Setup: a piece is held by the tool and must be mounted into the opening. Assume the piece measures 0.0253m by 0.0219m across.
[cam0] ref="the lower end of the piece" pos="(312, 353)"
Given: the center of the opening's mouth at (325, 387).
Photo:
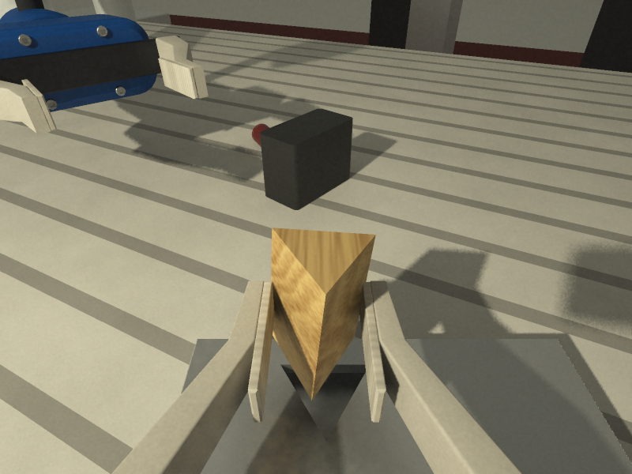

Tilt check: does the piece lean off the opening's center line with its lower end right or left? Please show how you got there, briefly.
Lower end at (312, 353)
30 mm back along its center line: (321, 274)
If it were straight, that would be at (311, 274)
The difference has a component of 10.2 px right
At about 4.18 px/mm, that's 10.2 / 4.18 = 2.4 mm
Its tail end leans asin(2.4 / 30) = 5° that way, so its lower end points left
So: Left
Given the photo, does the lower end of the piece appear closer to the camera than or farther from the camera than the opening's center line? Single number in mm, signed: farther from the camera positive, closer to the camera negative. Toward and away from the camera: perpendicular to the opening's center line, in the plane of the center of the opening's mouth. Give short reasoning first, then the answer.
Lower end at (312, 353), opening at (325, 387)
Gap along the axis ≈ 12.4 mm
Pushed straight in, it lands at (312, 379)
Its miss has a component of 8.0 px farther from the camera
Scale that way ≈ 2.95 px/mm
Offset = 8.0 / 2.95 = 2.7 mm
So: 2.7
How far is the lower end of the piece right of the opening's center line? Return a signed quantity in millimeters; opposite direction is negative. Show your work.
Lower end at (312, 353), opening at (325, 387)
Gap along the axis ≈ 12.4 mm
Pushed straight in, it lands at (312, 379)
Its miss has a component of 12.7 px left
Scale that way ≈ 3.33 px/mm
Offset = 12.7 / 3.33 = 3.8 mm
So: -3.8
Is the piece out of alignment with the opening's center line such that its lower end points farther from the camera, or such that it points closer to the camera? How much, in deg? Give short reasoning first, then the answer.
If it were straight, the piece would be seen about 37° from end-on
It's seen about 38° from end-on
Its tail end leans 38 - 37 = 1° farther from the camera, so its lower end points closer to the camera
So: 1 degree closer
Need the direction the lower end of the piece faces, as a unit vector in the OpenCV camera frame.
[-0.08, 0.80, 0.60]
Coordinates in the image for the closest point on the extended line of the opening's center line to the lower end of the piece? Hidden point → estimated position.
(326, 361)
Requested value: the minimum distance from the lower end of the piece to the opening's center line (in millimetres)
4.7
